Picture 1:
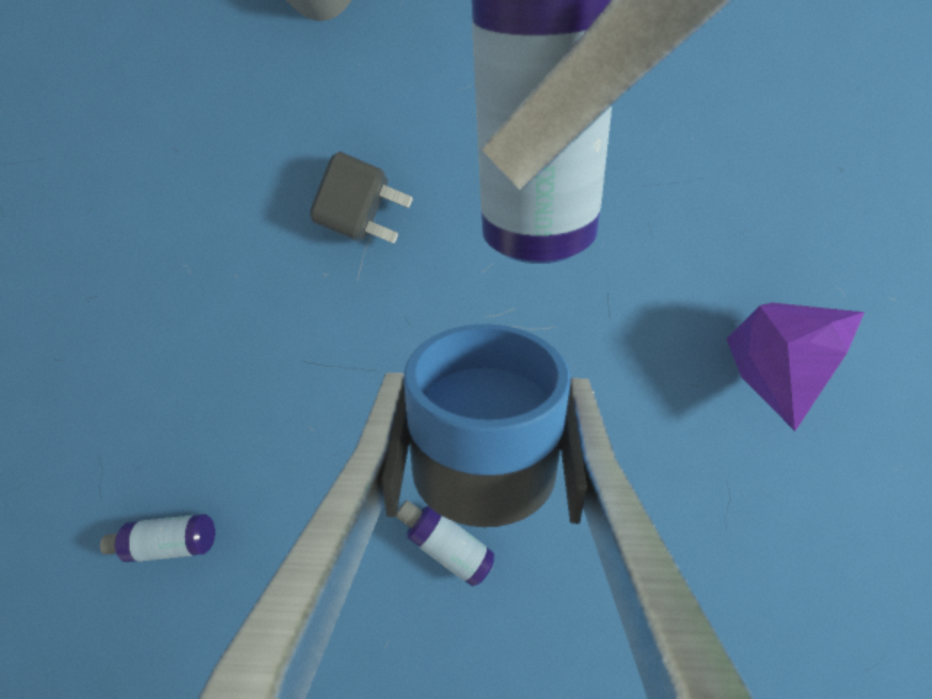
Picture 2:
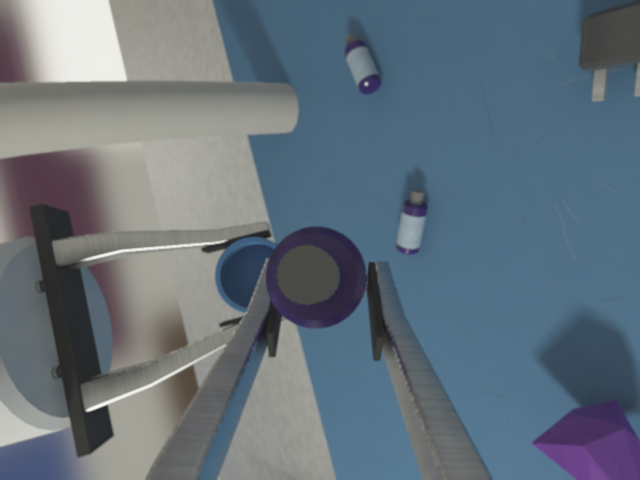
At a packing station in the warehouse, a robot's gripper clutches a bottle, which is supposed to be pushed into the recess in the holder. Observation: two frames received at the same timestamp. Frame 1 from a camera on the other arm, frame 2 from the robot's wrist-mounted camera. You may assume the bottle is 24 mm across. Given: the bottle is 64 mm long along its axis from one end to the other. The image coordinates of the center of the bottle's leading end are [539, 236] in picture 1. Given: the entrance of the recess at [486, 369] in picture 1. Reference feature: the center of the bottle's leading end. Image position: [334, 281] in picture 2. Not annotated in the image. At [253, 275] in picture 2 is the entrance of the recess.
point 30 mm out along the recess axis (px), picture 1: [491, 217]
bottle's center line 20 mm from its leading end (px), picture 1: [541, 145]
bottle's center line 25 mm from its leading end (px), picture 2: [326, 279]
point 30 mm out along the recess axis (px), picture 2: [235, 274]
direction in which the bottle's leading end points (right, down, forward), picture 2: [0.12, 0.12, 0.98]
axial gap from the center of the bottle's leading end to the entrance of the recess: 12.3 mm
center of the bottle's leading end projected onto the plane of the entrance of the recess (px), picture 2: [333, 280]
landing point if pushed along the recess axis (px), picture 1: [534, 286]
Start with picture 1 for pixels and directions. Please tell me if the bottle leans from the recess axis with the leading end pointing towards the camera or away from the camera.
away
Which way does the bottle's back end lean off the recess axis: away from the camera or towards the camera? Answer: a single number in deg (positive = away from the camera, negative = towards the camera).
-6
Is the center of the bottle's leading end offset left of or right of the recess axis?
right
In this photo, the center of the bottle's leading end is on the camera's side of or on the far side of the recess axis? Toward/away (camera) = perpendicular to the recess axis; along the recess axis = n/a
far side
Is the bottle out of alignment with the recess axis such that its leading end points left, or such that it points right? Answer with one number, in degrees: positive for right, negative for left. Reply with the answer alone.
+3
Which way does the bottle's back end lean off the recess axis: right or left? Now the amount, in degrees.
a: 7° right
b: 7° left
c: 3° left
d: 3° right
c
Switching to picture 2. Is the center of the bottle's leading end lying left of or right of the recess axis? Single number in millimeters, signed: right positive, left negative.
+31.7
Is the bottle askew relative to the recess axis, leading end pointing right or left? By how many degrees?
6° right
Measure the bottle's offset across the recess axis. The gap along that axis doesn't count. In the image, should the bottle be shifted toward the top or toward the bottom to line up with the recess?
Toward the top
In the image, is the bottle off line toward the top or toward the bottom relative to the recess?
Toward the bottom
